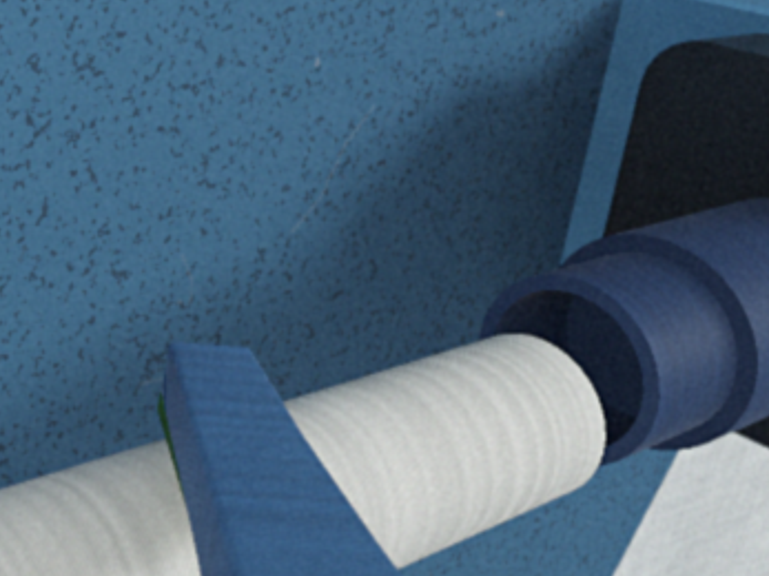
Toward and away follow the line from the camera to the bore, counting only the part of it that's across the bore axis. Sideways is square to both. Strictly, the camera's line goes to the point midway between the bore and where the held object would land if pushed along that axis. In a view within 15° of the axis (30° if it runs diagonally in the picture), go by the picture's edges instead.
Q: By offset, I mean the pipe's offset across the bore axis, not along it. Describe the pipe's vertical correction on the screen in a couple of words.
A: Move it up
